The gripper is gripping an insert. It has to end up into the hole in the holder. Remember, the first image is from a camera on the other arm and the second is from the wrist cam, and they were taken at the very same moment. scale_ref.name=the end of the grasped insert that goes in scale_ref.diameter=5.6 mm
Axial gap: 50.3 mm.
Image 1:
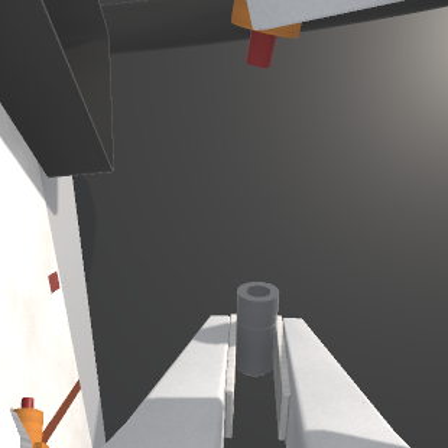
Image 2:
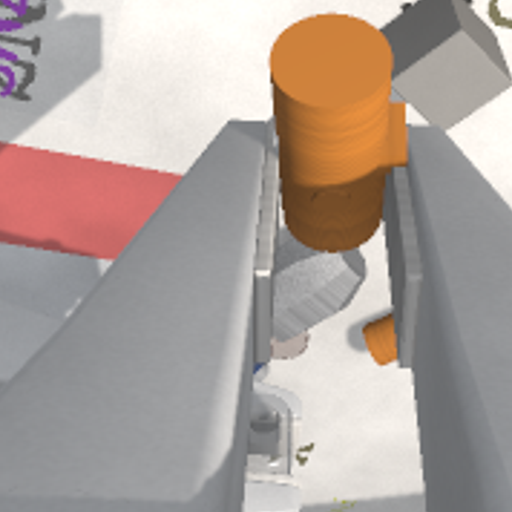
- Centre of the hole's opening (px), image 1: [258, 291]
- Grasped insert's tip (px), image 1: [257, 64]
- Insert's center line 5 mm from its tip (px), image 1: [262, 39]
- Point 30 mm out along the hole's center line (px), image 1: [264, 172]
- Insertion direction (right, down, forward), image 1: [-0.02, 0.82, 0.57]
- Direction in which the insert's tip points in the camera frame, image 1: [-0.19, 0.78, 0.60]
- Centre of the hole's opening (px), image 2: [263, 418]
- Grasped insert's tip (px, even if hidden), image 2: [333, 233]
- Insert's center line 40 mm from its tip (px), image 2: [330, 60]
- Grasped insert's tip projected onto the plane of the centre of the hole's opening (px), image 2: [322, 409]
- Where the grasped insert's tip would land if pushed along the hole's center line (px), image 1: [249, 272]

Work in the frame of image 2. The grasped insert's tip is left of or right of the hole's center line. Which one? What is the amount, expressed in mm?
Right, 11.1 mm

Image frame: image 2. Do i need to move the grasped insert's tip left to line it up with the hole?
Yes

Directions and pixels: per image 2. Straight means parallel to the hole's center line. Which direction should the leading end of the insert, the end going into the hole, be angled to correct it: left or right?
left

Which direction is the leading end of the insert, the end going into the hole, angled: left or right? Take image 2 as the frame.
right

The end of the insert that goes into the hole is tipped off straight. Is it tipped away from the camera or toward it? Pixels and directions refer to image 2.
away

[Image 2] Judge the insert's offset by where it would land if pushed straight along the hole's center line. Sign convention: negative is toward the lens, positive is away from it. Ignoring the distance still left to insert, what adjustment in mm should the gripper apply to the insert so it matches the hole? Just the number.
-2.3

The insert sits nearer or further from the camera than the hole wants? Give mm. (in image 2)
Further, 2.3 mm.

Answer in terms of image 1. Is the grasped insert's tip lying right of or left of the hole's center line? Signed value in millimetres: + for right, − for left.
-2.6

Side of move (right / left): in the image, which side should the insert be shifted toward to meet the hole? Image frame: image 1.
Right
